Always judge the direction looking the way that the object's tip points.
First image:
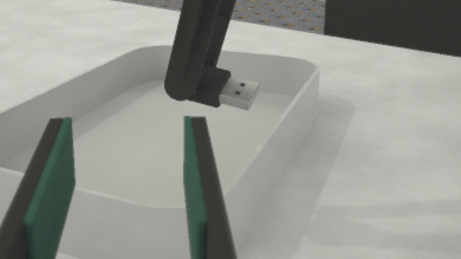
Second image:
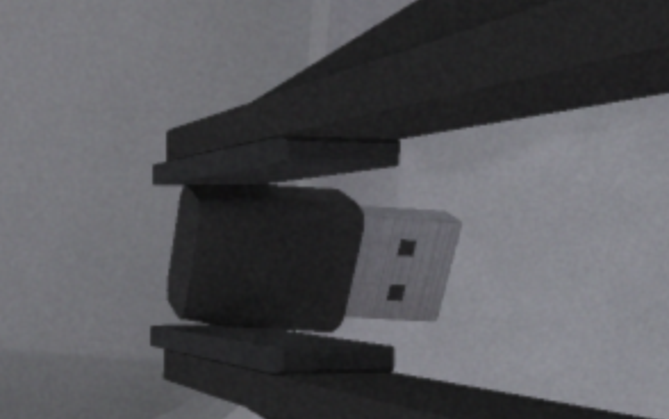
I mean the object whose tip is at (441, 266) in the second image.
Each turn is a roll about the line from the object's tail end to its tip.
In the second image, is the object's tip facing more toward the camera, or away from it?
Away
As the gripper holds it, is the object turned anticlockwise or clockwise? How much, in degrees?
Clockwise, 19 deg
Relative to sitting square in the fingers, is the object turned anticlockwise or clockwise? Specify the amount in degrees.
Clockwise, 19 deg
